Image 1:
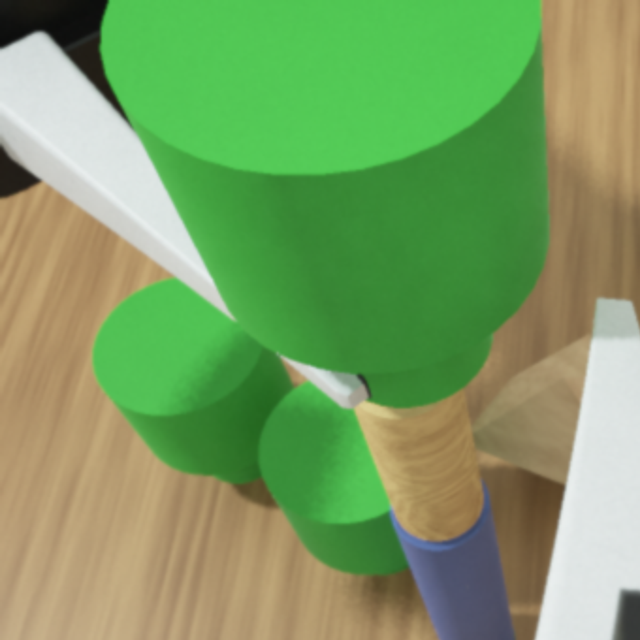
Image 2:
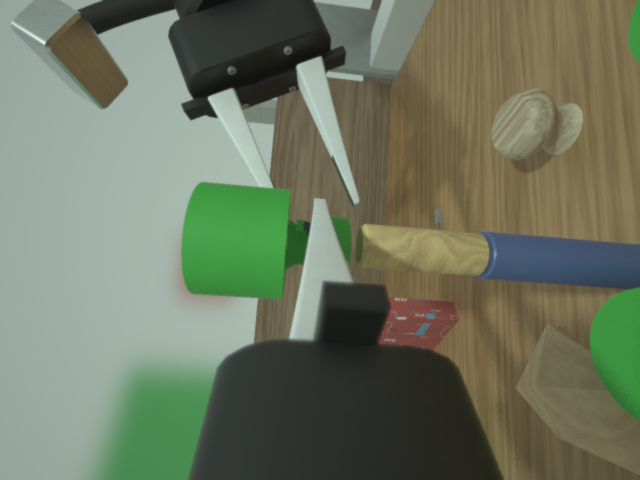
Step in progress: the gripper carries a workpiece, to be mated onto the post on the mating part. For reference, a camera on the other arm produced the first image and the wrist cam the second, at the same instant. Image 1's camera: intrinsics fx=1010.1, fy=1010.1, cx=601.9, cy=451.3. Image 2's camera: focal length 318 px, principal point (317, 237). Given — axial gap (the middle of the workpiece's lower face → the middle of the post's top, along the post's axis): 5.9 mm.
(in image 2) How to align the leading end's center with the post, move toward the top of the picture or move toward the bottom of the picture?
Up

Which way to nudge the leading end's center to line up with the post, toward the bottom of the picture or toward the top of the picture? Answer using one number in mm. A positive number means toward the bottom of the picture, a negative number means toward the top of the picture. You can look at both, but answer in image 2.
-2

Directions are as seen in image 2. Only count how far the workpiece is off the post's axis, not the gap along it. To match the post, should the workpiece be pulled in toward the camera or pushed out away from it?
Pulled in
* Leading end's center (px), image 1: (409, 336)
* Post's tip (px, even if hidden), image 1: (399, 363)
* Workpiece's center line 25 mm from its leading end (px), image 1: (384, 241)
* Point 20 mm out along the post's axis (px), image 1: (380, 294)
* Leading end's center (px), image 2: (345, 248)
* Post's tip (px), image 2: (359, 245)
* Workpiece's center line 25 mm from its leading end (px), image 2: (291, 244)
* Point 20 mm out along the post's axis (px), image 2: (315, 242)
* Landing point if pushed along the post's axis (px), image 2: (357, 249)
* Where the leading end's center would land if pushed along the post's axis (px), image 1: (413, 355)

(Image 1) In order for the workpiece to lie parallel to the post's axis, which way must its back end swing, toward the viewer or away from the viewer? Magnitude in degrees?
0.0 degrees
